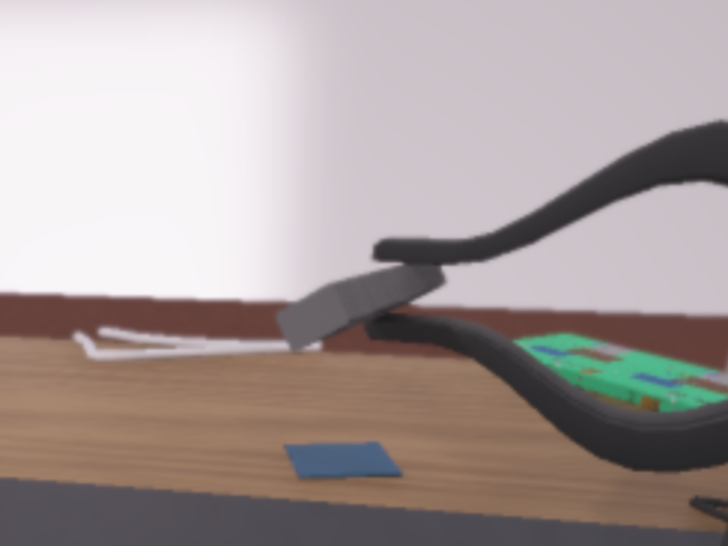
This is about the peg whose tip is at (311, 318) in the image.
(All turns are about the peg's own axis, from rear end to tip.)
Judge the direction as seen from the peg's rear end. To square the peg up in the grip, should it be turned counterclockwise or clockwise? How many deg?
Counterclockwise, 31.3°

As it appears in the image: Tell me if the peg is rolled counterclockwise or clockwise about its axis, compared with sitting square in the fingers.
Counterclockwise

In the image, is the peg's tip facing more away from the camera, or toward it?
Toward

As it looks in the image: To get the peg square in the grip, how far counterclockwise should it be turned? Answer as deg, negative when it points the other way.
-31.3
